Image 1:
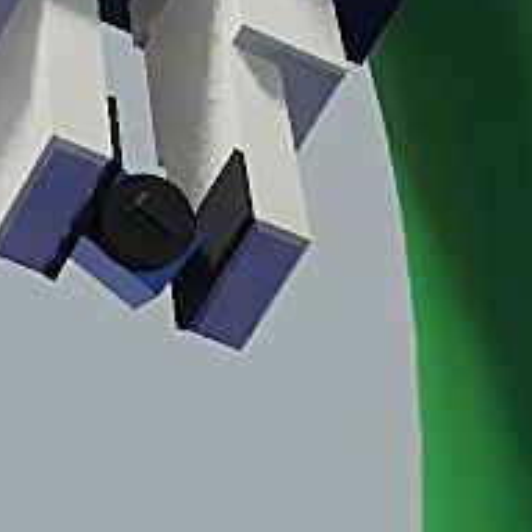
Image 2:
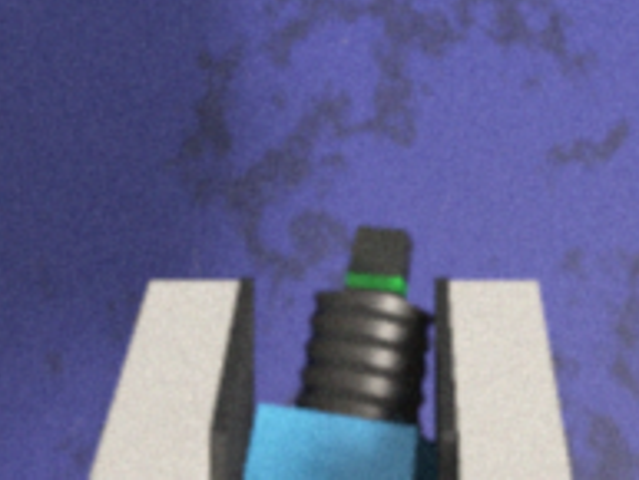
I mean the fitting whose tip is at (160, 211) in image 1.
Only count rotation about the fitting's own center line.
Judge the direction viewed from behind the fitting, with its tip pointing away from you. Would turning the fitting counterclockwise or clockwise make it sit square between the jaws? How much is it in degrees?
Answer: clockwise, 19°
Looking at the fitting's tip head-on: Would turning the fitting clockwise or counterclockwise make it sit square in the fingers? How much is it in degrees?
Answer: counterclockwise, 19°
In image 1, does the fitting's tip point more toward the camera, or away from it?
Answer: toward
